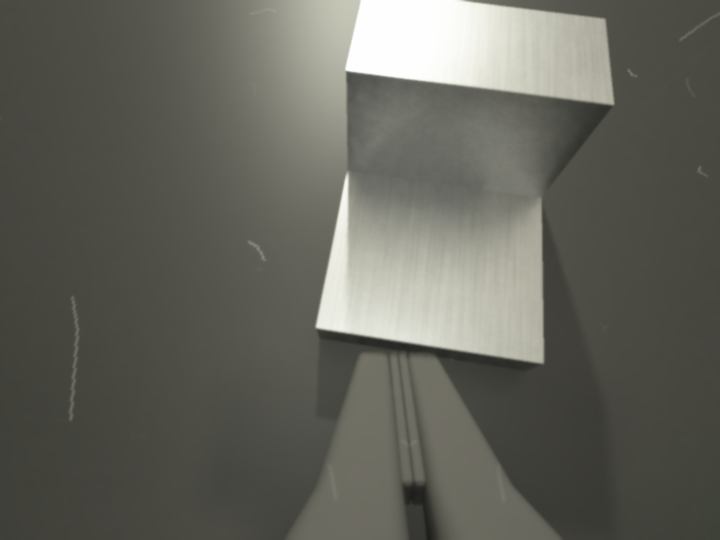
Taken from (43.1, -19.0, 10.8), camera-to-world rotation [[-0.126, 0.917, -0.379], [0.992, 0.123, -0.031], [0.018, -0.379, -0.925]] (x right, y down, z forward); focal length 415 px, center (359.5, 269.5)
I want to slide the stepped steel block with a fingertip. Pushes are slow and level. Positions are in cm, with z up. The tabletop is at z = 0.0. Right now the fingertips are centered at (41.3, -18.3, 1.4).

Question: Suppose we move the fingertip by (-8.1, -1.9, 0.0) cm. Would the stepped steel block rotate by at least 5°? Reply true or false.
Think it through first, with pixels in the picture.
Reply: The push goes from (396, 360) to (358, 83).
In the picture, it goes mostly up.
The center of mass is at (448, 165). Projected to the push's height, it's at (445, 174).
The push's line passes left of the center of mass.
Pushing up, left of the center of mass, turns it clockwise.
Answer: true

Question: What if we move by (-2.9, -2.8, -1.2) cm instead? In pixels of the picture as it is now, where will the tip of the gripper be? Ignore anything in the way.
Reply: (303, 250)

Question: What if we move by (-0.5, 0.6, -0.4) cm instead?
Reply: (421, 347)

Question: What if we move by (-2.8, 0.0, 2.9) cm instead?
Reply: (426, 184)
